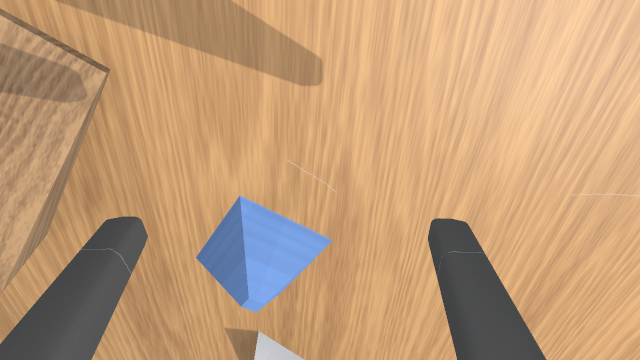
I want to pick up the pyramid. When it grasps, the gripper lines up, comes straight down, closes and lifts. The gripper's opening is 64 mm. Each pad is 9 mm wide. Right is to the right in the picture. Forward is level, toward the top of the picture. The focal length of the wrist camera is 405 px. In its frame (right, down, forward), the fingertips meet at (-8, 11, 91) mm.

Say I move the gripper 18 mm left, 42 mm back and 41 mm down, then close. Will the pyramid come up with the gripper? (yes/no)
no
